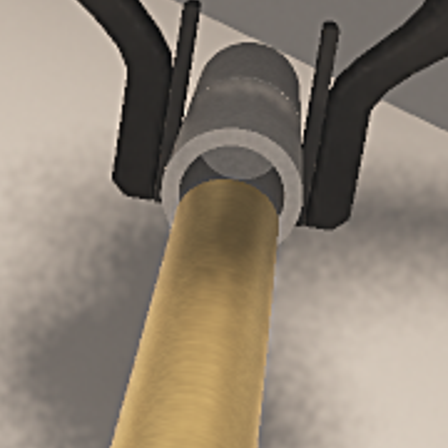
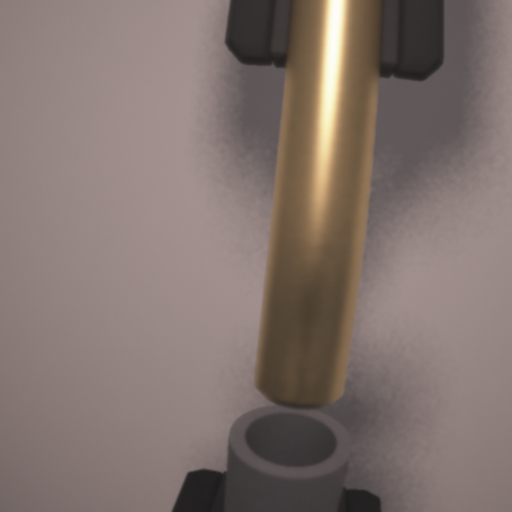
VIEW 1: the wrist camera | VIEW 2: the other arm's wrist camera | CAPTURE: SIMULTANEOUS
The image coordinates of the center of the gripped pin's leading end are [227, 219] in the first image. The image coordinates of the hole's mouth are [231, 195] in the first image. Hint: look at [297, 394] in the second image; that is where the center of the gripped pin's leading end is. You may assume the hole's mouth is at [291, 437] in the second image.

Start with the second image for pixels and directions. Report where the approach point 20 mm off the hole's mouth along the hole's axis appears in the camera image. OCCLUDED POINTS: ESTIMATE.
[308, 308]

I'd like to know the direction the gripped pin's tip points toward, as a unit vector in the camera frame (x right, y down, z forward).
[-0.10, 0.99, 0.07]

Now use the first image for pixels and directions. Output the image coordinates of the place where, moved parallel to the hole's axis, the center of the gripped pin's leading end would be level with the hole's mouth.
[231, 197]

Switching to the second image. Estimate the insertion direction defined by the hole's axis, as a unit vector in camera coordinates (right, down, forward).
[-0.08, 0.97, 0.22]

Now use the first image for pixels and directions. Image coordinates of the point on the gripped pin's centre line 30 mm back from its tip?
[197, 382]

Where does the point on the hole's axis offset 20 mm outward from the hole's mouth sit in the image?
[220, 262]

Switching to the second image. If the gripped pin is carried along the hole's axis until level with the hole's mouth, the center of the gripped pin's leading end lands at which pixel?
[291, 437]

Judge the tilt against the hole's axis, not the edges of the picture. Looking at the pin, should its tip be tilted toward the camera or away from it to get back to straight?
away

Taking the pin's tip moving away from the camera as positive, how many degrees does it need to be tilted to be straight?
9°

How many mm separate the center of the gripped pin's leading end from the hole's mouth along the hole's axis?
7.2 mm

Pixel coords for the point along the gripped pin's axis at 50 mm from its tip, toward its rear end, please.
[336, 24]
